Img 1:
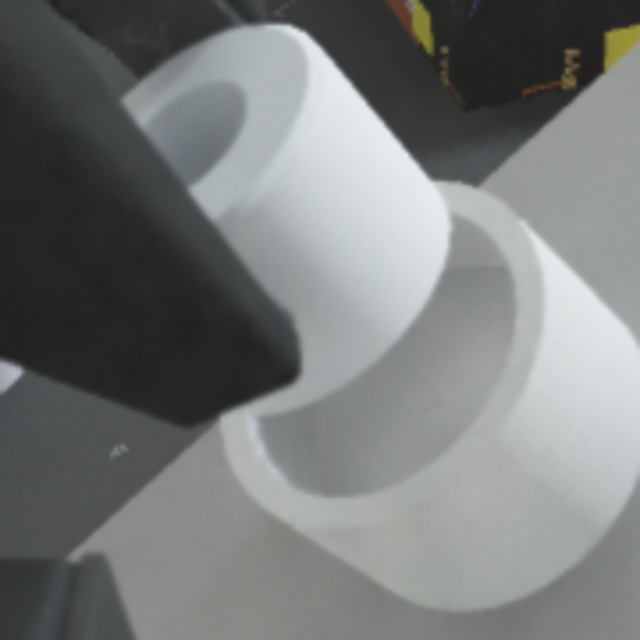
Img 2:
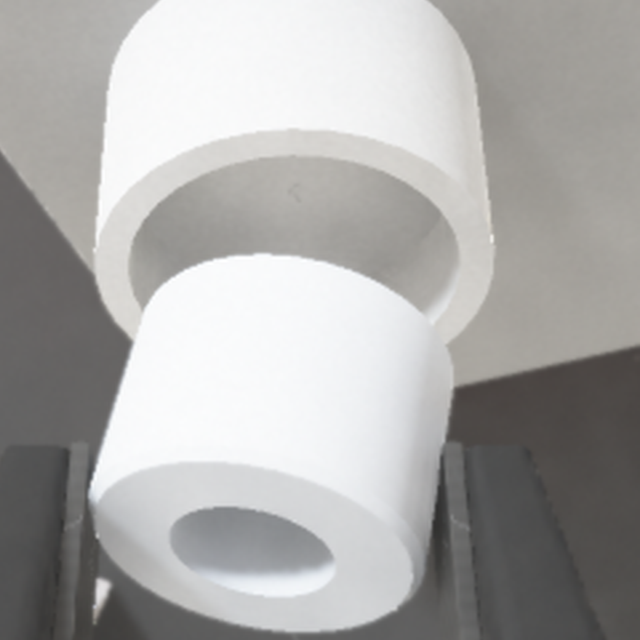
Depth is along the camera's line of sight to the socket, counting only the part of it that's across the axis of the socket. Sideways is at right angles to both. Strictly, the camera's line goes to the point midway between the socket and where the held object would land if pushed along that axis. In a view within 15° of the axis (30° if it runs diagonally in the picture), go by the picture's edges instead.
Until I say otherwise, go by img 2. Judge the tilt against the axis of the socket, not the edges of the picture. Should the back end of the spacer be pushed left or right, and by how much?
Right, 11°

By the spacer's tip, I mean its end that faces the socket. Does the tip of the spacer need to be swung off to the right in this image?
No.

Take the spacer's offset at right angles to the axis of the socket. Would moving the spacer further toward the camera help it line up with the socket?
No
